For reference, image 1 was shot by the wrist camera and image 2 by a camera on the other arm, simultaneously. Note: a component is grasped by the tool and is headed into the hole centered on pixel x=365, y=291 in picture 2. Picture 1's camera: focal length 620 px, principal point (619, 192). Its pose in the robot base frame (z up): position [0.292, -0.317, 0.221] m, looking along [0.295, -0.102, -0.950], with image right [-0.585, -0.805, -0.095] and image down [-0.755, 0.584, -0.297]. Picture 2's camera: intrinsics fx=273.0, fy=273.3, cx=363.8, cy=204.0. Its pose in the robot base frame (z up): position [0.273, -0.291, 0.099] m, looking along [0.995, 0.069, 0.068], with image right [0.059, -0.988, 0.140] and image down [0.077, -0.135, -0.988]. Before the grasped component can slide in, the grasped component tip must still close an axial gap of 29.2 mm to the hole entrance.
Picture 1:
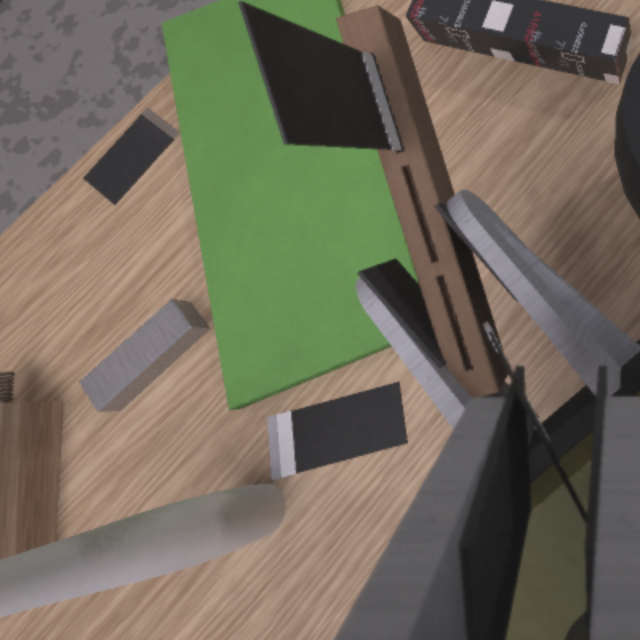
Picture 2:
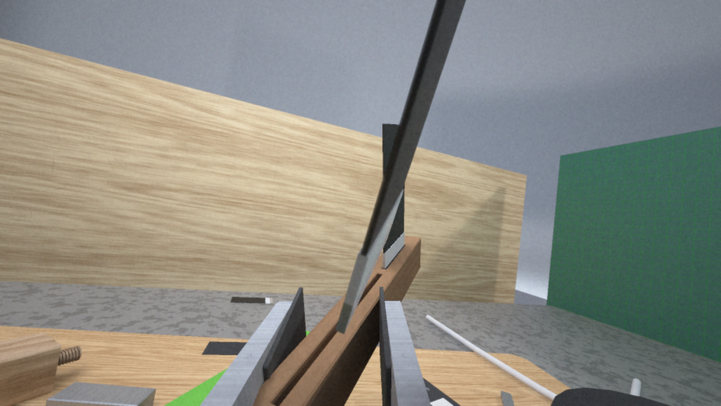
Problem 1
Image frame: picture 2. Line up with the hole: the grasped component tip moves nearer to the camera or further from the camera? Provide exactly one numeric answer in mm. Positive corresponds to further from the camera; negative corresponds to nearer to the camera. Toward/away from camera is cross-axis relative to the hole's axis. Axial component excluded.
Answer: 41.4
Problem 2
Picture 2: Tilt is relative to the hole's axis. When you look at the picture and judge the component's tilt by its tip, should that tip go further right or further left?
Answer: The tip should go further right.
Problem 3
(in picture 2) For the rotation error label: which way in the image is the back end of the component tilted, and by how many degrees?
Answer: Right, 16°
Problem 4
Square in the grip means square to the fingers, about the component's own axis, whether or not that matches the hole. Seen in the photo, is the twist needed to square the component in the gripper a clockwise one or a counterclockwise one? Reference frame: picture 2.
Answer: It's a clockwise twist.
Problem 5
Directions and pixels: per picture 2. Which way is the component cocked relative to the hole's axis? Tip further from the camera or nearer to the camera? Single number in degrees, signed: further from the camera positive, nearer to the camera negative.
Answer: 8
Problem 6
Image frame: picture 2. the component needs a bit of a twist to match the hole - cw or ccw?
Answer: cw
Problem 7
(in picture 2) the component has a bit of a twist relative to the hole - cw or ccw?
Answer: ccw
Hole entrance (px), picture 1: (419, 214)
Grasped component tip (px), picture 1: (512, 374)
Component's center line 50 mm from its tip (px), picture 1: (561, 471)
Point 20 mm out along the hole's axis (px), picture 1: (389, 221)
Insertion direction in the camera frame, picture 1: [0.01, -0.05, 1.00]
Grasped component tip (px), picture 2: (368, 272)
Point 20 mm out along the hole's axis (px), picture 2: (363, 232)
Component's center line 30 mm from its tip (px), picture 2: (441, 46)
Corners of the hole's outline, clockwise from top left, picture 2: (377, 272), (382, 273), (349, 315), (343, 313)
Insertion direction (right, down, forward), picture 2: [0.02, 0.97, 0.25]
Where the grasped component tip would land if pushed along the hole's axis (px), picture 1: (533, 334)
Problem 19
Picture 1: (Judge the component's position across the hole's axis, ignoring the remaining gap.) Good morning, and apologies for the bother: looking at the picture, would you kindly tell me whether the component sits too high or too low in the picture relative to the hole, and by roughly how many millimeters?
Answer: Too low, by 30.4 mm
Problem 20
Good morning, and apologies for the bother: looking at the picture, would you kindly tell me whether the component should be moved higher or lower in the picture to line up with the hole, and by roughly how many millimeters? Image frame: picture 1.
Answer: Higher, by 30.4 mm
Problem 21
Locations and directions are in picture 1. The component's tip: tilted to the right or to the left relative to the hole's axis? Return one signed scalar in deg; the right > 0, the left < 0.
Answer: -17
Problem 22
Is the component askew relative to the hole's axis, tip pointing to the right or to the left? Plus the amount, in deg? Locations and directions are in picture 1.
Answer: Left, 17°
